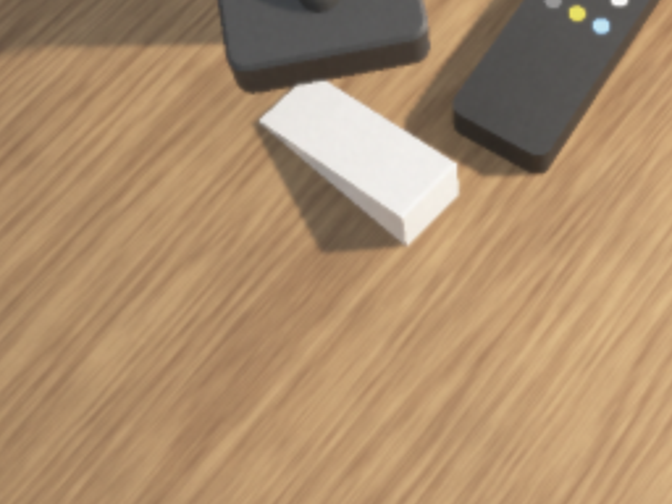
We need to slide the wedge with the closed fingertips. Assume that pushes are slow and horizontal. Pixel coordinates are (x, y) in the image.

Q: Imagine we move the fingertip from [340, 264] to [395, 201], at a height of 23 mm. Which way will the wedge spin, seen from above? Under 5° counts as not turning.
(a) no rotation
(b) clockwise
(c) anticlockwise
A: c
